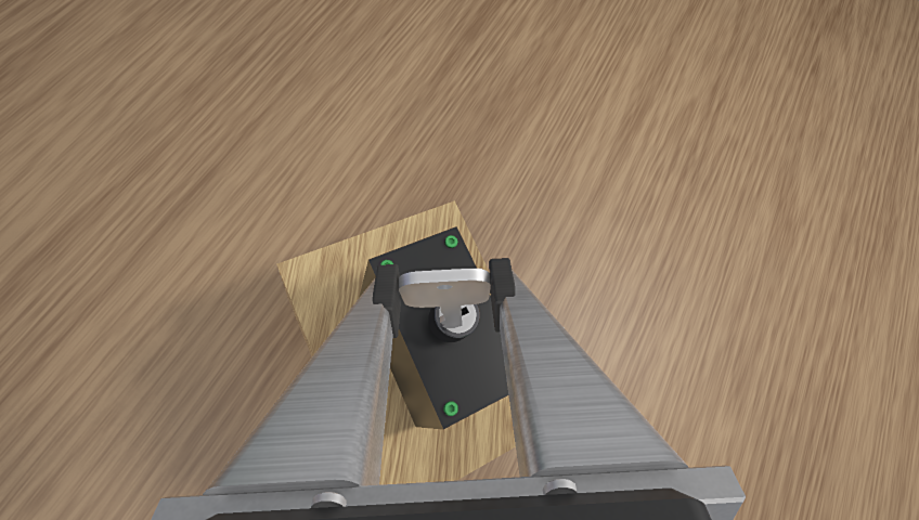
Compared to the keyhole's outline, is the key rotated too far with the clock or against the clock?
with

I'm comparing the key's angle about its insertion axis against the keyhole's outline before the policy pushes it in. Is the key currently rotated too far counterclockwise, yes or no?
No.

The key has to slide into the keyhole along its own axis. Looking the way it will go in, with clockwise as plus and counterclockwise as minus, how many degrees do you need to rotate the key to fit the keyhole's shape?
-23°

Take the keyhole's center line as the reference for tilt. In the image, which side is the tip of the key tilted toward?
Right

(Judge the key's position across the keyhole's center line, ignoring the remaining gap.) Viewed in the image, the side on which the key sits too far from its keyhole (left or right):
Left

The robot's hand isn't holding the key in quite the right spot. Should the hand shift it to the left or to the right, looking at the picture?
It should shift it to the right.

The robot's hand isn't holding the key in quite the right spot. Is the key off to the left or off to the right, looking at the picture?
It's off to the left.

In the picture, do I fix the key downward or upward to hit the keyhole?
Fix it upward in the picture.

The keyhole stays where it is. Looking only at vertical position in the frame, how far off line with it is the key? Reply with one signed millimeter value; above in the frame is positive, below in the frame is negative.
-4.7 mm

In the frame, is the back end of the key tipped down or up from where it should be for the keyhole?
up

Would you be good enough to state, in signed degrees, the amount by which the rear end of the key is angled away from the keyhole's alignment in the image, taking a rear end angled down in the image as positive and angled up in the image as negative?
-2°

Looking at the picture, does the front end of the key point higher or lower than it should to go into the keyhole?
lower
